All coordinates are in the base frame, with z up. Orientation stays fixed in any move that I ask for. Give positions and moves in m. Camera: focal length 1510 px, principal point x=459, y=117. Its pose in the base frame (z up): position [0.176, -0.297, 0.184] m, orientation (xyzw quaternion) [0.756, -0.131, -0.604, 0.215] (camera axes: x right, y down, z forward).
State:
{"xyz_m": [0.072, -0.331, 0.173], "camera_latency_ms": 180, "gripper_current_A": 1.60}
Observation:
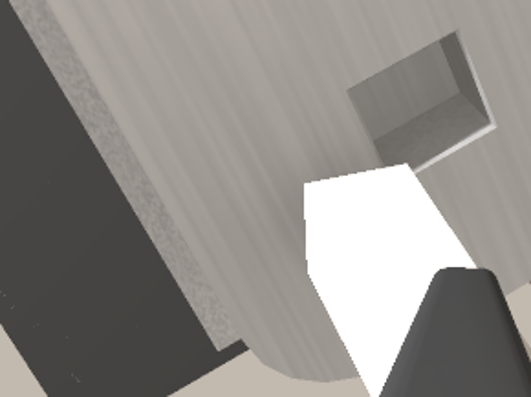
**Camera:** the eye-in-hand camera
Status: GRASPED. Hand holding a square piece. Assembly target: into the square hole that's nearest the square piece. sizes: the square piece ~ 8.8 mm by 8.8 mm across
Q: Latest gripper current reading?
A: 1.60 A
